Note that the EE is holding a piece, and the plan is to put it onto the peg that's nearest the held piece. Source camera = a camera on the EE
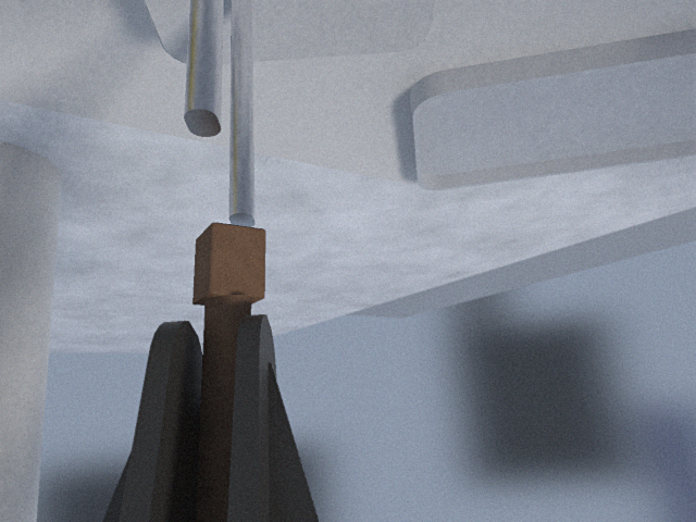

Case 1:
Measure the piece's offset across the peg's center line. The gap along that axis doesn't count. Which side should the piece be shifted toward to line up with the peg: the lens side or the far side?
the far side
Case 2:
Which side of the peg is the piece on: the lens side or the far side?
the lens side
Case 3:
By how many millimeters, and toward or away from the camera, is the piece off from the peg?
2.1 mm toward the camera.
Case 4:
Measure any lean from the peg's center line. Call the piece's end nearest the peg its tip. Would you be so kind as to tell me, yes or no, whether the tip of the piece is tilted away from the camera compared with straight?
No
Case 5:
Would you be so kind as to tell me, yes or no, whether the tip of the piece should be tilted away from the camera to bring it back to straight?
Yes
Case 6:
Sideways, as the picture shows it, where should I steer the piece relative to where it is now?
Further right
